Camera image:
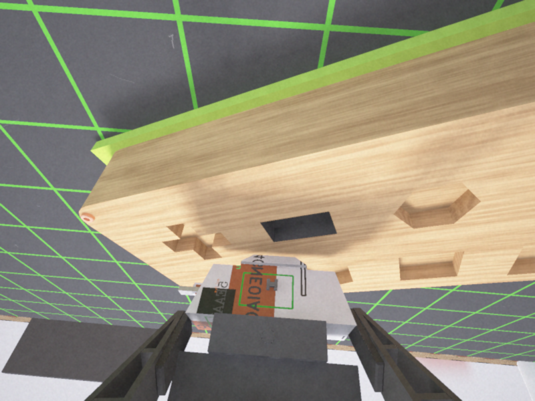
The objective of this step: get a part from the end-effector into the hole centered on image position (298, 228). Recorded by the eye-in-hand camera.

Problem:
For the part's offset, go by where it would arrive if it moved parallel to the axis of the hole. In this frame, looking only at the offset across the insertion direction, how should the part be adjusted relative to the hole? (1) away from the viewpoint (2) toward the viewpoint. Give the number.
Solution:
2
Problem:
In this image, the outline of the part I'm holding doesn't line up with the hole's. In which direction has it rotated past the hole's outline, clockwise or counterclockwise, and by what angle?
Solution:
Clockwise, 20.8°.
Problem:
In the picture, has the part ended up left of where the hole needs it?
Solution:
Yes
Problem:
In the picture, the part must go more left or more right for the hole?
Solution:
More right
